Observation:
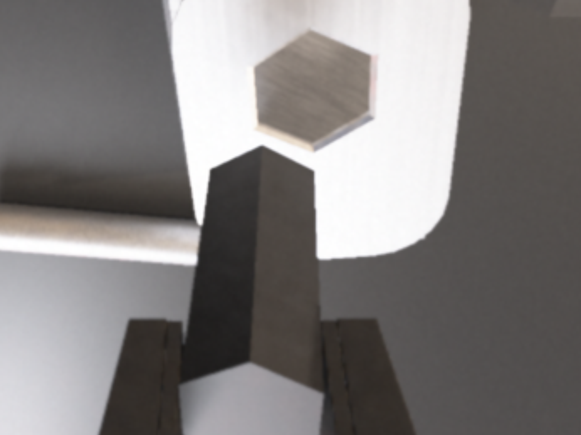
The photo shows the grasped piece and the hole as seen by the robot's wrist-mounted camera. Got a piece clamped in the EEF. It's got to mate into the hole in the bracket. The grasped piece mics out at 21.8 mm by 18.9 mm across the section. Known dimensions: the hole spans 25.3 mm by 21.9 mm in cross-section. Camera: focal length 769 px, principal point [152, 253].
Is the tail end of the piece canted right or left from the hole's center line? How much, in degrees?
4 degrees left

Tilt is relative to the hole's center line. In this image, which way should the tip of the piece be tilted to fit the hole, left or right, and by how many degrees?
Left, 4 degrees

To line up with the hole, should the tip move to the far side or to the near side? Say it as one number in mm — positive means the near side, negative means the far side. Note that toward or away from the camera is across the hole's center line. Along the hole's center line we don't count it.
8

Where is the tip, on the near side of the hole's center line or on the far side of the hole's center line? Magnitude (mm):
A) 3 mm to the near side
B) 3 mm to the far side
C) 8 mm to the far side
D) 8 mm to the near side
C

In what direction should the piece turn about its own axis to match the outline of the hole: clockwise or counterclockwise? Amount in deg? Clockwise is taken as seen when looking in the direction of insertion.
4 degrees counterclockwise

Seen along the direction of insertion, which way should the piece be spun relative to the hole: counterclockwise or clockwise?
It should be spun counterclockwise.

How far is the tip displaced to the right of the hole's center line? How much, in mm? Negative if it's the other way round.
-11

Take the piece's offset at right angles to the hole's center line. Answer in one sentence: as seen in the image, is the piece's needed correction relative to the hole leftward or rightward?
Its needed correction is rightward.
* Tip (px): [261, 193]
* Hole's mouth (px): [312, 93]
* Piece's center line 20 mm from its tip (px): [257, 267]
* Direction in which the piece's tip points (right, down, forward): [0.14, -0.67, 0.73]
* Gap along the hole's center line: 18 mm
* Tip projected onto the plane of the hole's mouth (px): [257, 139]
